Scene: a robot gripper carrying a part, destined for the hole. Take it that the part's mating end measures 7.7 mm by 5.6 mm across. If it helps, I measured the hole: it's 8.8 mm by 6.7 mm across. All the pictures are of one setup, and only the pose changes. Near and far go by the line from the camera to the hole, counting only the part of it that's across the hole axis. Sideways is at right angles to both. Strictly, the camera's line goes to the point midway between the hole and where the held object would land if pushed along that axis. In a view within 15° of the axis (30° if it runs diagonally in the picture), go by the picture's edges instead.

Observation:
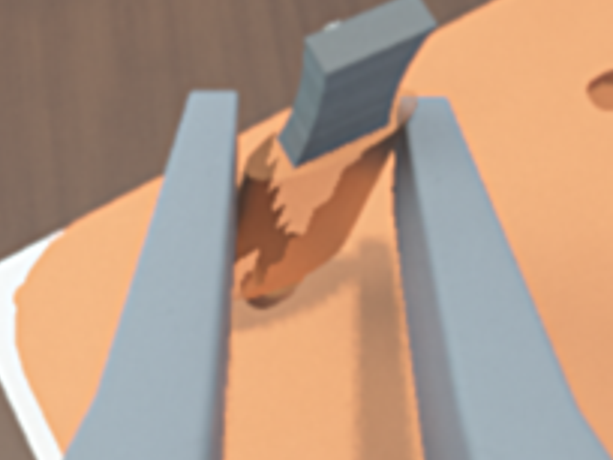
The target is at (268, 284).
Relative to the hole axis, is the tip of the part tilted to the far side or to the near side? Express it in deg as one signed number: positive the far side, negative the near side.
0
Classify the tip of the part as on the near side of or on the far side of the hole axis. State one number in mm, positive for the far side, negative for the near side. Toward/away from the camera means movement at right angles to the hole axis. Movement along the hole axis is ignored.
-2
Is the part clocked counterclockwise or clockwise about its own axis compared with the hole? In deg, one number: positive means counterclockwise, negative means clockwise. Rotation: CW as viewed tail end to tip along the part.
-2

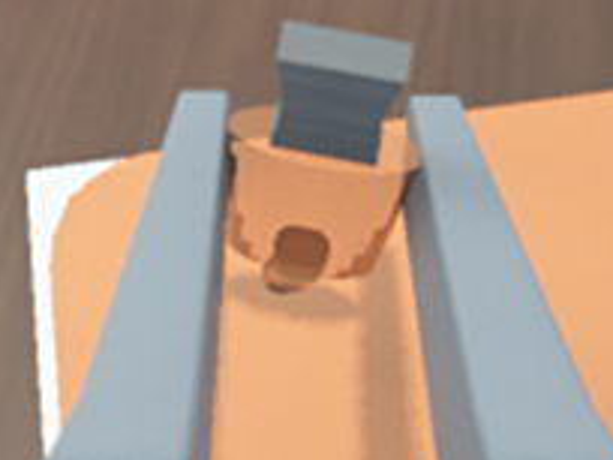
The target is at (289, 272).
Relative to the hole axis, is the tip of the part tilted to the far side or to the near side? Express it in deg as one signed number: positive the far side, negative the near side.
2
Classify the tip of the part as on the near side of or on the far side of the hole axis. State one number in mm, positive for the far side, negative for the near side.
-4
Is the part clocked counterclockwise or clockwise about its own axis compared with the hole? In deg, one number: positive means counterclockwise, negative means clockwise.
-19

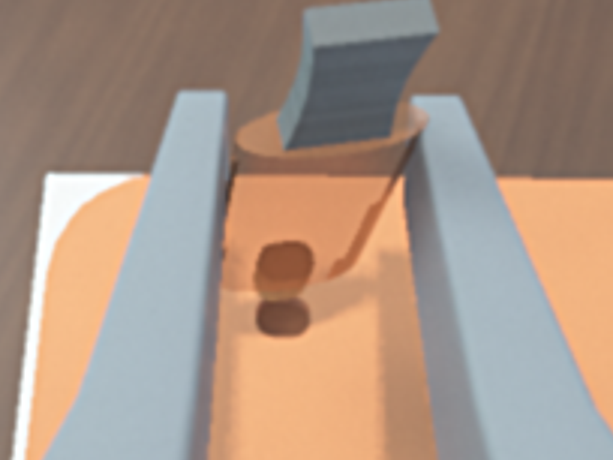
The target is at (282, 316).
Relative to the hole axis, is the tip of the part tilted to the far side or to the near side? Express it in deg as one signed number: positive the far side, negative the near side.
-1
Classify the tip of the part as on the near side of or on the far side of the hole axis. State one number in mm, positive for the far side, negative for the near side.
0
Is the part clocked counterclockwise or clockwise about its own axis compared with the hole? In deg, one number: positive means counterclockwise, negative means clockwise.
12

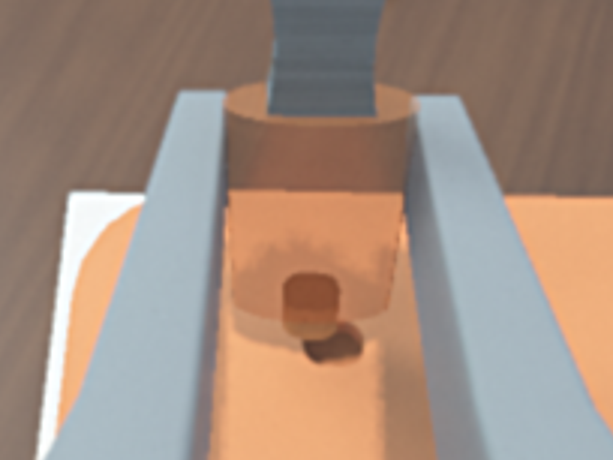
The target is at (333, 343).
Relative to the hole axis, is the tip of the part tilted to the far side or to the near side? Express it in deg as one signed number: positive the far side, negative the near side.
-7
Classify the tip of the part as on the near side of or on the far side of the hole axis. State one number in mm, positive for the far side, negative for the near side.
0
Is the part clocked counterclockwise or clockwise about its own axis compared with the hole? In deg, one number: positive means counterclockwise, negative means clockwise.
0

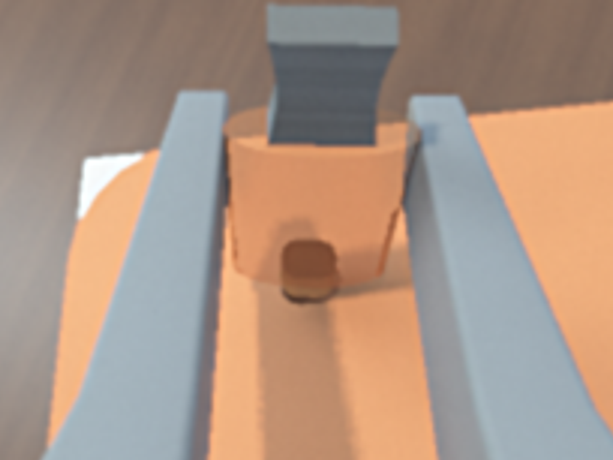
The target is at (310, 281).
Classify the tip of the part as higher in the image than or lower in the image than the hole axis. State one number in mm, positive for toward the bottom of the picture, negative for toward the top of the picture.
0
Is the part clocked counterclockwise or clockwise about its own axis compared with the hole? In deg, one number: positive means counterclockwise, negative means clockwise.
0

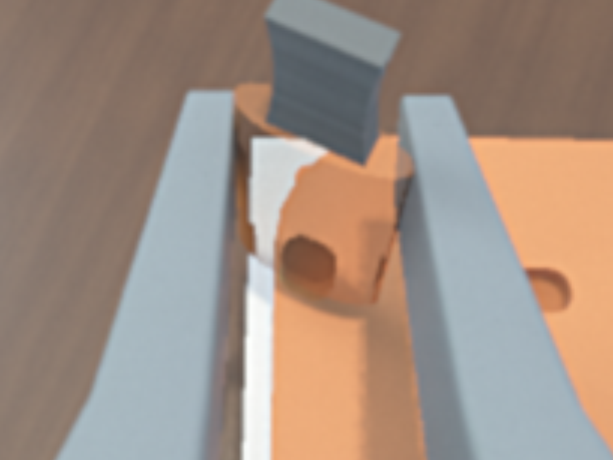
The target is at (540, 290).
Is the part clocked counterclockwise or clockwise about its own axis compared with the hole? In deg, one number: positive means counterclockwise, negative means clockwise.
-25

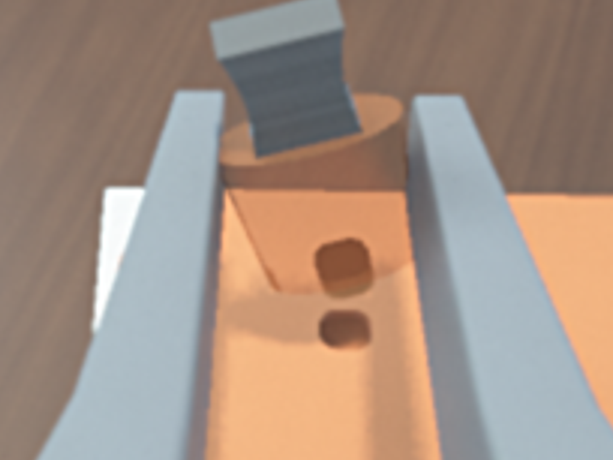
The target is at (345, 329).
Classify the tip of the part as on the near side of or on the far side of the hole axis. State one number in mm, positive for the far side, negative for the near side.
0
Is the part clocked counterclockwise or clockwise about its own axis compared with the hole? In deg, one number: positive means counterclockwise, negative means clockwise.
12

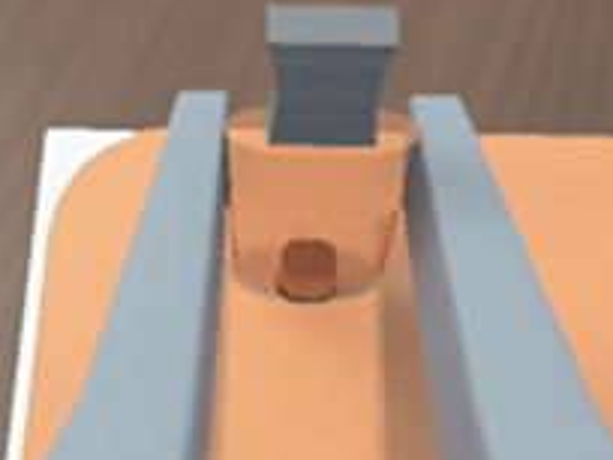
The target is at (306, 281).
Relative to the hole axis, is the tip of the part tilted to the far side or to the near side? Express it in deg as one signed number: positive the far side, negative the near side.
0
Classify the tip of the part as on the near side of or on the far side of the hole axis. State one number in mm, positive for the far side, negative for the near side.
0
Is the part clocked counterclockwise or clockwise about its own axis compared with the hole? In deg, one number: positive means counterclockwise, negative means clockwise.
0
